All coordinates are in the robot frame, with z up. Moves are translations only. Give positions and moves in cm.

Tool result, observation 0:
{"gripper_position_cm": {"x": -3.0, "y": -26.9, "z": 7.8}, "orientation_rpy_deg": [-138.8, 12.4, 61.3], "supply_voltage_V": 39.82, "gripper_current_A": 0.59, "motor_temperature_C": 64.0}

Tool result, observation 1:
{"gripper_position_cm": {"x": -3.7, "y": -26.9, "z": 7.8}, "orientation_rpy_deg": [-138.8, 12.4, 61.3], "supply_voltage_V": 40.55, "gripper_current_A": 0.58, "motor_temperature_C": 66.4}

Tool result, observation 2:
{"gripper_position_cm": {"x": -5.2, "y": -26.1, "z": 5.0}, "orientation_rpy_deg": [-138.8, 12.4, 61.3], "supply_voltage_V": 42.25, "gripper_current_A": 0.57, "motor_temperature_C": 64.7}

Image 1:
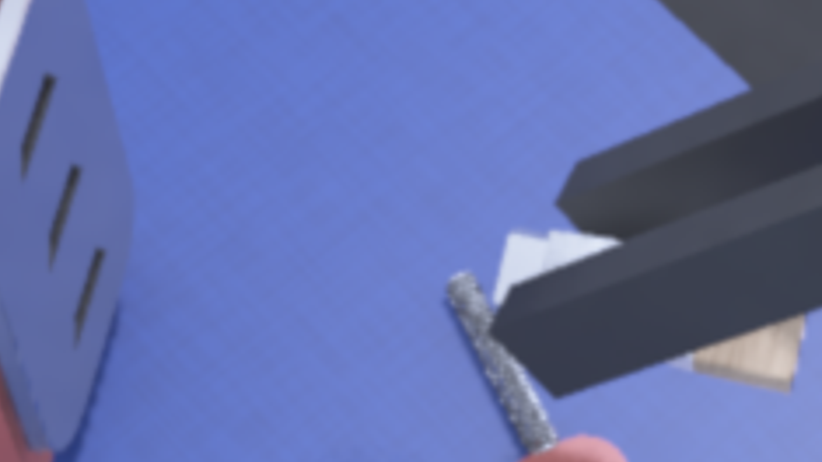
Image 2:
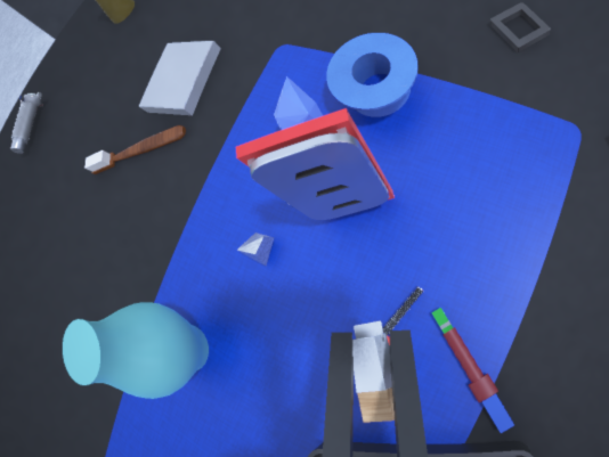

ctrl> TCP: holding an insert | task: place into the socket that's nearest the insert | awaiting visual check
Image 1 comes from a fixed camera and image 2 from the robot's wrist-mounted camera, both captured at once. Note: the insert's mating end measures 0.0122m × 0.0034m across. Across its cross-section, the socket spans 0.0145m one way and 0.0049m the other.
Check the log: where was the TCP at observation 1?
{"x": -3.7, "y": -26.9, "z": 7.8}
